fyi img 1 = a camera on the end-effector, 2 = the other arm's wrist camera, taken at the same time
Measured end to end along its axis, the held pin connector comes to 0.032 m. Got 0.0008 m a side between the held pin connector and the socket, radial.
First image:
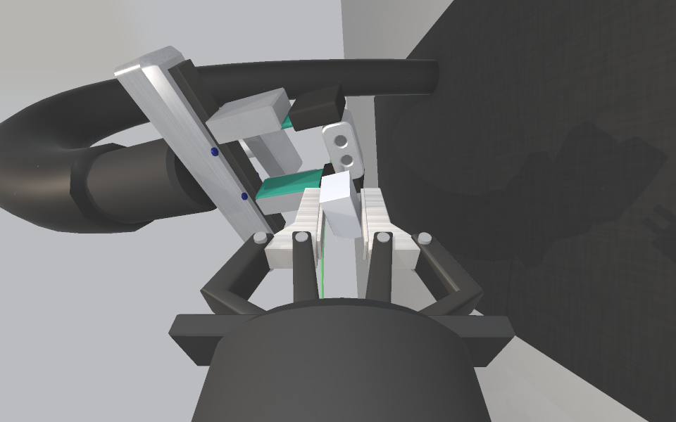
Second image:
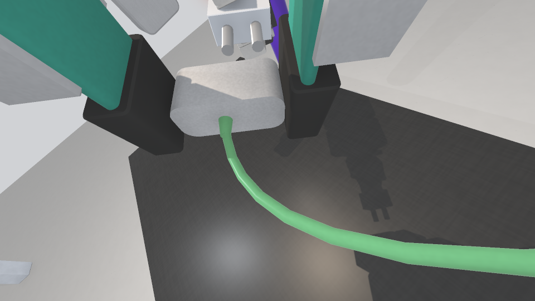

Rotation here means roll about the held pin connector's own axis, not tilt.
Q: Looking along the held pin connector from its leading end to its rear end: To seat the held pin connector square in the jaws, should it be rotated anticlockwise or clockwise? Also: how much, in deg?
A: 16.2 degrees anticlockwise
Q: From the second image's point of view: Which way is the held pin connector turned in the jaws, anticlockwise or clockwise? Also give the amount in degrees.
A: 16.2 degrees clockwise
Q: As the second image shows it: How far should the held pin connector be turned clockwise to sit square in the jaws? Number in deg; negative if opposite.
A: -16.2
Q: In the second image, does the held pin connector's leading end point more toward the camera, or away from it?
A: toward
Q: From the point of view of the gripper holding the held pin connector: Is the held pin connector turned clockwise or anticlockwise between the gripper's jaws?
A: anticlockwise
